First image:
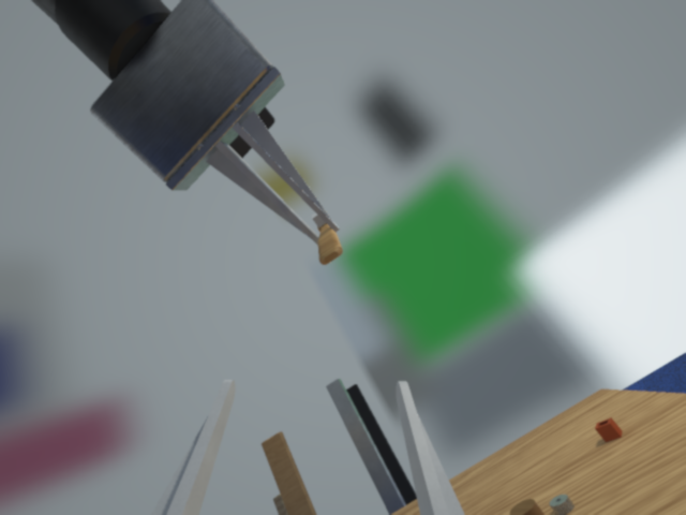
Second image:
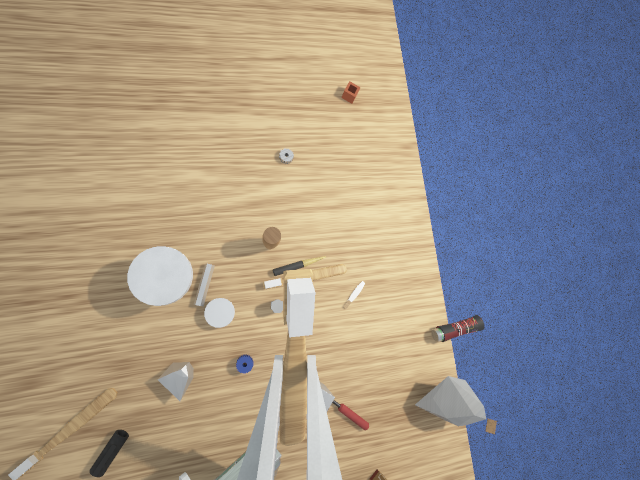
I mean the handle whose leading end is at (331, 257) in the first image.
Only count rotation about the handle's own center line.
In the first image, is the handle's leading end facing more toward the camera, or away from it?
toward
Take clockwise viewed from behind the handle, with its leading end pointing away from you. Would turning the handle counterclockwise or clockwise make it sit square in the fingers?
clockwise
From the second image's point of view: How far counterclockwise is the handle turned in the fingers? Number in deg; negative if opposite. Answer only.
10
